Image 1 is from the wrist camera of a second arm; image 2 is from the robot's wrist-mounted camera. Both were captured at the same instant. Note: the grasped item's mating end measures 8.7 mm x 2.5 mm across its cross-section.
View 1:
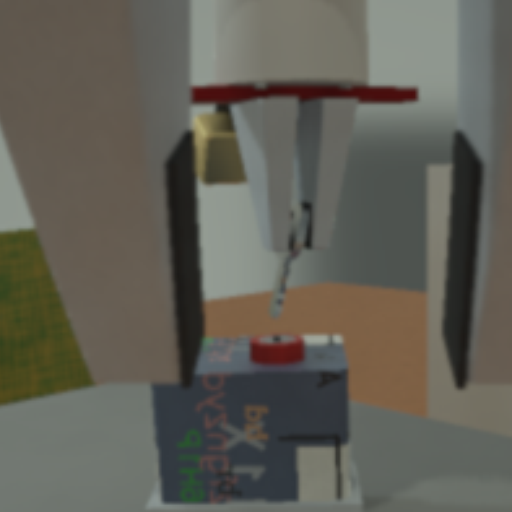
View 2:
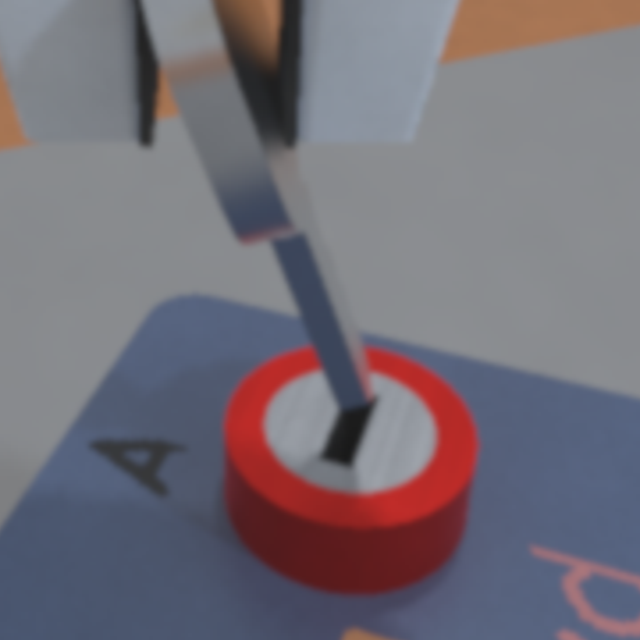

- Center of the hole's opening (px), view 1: (276, 339)
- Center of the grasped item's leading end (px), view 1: (273, 317)
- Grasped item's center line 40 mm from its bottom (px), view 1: (294, 220)
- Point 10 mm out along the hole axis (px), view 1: (276, 314)
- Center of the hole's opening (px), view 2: (349, 427)
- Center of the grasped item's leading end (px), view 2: (356, 385)
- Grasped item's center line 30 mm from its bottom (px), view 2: (248, 102)
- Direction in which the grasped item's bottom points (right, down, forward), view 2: [0.31, 0.74, 0.60]
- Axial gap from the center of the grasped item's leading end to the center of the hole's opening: 8.0 mm
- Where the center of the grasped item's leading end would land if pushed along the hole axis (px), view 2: (350, 456)
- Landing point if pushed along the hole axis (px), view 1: (274, 337)

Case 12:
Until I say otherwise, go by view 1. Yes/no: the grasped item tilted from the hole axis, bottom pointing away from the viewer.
No

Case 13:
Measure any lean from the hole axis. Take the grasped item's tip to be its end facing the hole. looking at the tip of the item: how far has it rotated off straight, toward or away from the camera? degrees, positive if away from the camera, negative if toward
-14.1°

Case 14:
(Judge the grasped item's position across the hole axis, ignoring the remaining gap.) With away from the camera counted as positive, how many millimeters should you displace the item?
-3.3 mm

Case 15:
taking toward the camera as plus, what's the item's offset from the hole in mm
-3.3 mm

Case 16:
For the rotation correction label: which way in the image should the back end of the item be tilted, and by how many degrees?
Left, 13.8°

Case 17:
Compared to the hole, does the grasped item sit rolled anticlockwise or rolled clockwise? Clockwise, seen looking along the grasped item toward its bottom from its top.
Anticlockwise

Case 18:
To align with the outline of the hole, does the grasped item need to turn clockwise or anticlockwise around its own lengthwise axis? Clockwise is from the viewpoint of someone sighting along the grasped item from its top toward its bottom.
Clockwise

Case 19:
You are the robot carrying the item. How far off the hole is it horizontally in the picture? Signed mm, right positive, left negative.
-0.9 mm

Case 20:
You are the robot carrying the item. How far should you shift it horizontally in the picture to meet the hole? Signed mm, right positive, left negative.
+0.9 mm

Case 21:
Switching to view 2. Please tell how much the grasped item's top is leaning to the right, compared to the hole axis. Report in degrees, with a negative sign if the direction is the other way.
-16.1

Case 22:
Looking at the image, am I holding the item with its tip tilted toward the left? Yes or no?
No
